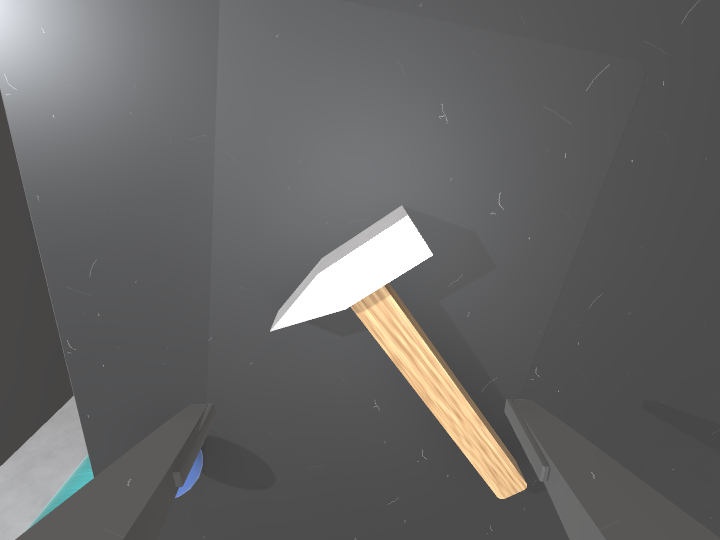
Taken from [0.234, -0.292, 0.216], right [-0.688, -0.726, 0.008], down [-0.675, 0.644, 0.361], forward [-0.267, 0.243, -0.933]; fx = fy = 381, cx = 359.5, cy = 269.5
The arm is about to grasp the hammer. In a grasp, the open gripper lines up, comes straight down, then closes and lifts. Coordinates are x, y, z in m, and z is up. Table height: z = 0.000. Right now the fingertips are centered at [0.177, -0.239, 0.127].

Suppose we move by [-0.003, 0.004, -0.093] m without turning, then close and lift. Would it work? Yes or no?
No

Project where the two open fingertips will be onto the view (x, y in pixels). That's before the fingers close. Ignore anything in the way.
[277, 292] and [437, 290]

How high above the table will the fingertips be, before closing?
0.034 m

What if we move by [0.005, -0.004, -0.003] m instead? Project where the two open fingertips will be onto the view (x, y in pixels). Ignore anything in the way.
[216, 384] and [503, 380]

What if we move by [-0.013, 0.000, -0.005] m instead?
[253, 422] and [523, 418]

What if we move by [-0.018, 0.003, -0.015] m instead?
[268, 413] and [512, 410]

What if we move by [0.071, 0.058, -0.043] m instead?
[10, 307] and [230, 304]

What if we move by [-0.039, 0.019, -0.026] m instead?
[285, 444] and [498, 441]

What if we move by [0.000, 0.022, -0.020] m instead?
[195, 404] and [433, 401]
